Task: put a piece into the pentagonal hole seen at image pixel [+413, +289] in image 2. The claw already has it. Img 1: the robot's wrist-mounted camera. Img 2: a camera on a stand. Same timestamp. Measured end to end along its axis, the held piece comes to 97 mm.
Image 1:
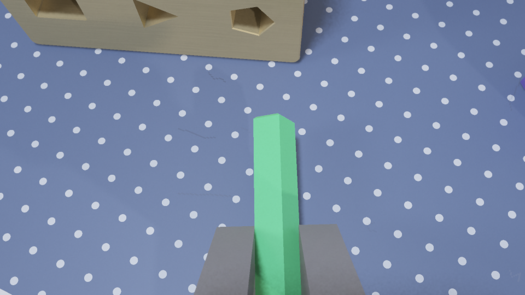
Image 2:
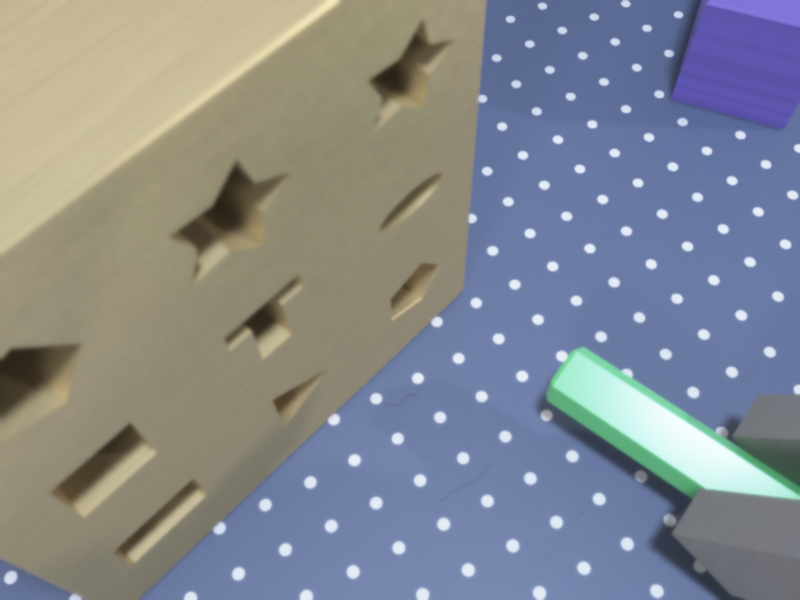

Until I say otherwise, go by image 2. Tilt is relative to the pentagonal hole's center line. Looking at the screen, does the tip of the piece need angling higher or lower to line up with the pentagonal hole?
Higher

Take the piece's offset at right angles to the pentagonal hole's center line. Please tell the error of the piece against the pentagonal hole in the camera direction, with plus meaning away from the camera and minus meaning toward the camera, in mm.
+11.5 mm

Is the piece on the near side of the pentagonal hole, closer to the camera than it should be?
No

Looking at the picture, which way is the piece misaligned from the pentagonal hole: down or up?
Up

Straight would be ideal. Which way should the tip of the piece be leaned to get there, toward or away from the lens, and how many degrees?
Away from the lens, 3°

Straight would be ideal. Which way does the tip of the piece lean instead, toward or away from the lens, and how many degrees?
Toward the lens, 3°

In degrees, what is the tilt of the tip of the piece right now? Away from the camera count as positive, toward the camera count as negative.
-3°
